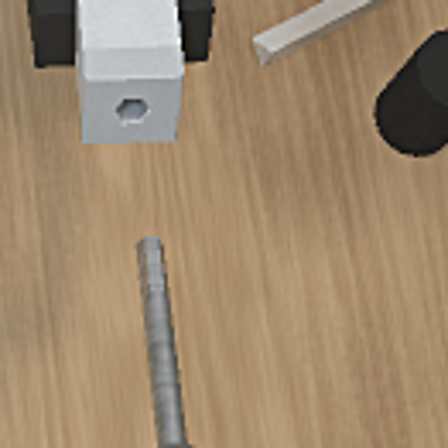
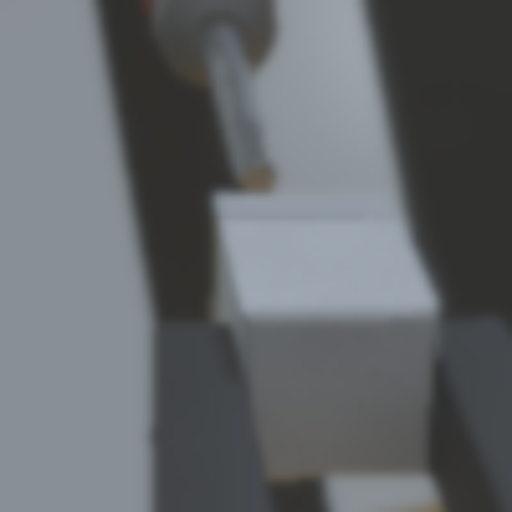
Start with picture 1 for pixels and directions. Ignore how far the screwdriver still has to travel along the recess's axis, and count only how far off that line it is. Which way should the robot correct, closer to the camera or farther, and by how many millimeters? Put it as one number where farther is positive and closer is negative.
-1.1 mm
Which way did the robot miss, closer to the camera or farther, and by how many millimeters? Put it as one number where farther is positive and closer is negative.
+1.1 mm
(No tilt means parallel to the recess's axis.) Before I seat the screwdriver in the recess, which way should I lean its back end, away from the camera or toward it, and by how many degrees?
Away from the camera, by 3 degrees.
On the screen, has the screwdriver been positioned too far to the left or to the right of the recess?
It has been positioned too far to the right.
